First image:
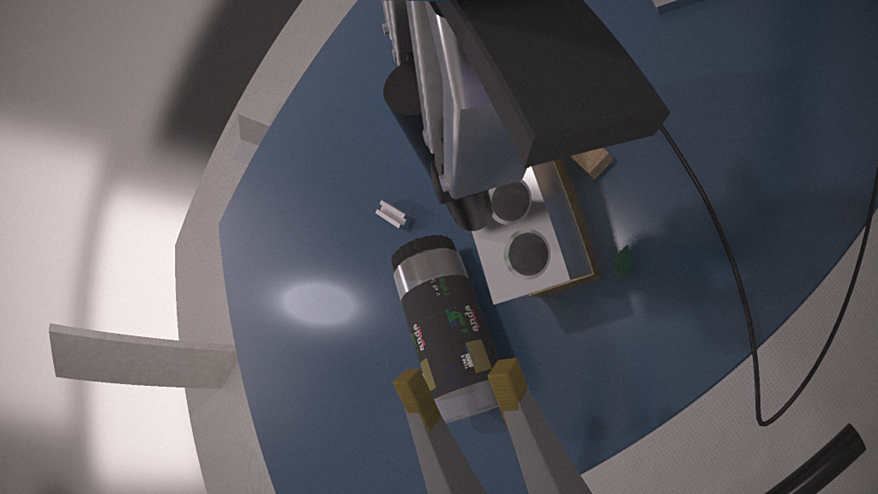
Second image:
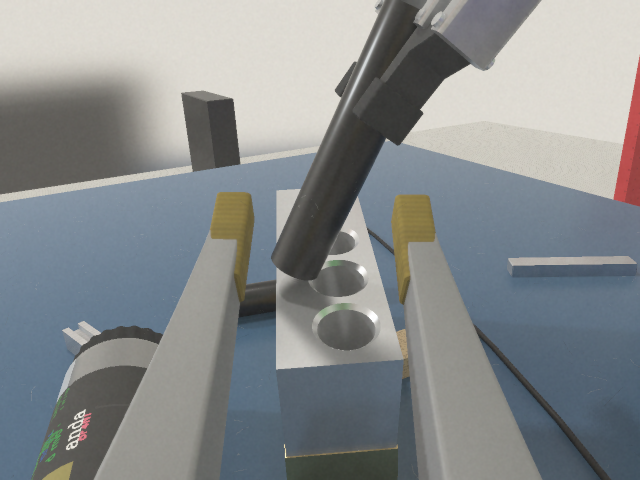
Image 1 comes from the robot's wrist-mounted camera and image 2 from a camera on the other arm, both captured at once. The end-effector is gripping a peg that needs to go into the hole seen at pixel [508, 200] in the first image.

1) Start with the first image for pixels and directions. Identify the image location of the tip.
(472, 211)
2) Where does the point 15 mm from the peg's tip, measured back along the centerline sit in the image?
(468, 202)
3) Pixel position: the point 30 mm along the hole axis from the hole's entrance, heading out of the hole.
(482, 193)
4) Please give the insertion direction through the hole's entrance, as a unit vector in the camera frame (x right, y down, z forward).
[0.59, 0.00, 0.81]
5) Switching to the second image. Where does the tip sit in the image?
(294, 265)
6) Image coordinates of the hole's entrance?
(338, 277)
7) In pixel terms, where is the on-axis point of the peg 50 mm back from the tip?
(341, 165)
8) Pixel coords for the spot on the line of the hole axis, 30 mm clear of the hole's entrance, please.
(337, 221)
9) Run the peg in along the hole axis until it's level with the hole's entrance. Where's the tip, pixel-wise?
(296, 280)
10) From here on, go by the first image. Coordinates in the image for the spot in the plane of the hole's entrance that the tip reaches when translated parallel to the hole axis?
(480, 213)
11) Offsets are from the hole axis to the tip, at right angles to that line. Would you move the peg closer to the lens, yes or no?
Yes
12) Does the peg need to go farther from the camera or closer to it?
Closer to the camera, by 16.3 mm.
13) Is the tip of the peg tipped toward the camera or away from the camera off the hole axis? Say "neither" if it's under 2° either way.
away
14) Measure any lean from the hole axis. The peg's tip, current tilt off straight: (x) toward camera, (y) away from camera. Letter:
y
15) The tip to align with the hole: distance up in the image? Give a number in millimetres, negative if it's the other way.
10.5
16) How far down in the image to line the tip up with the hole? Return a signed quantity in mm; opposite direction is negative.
-10.5
